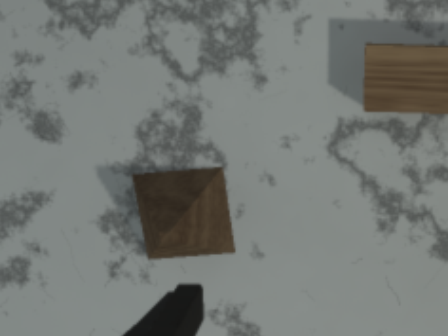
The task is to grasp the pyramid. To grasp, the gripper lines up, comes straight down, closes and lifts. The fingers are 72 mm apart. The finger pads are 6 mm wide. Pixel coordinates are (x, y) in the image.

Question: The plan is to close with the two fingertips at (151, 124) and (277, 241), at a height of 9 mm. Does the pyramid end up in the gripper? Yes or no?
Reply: No
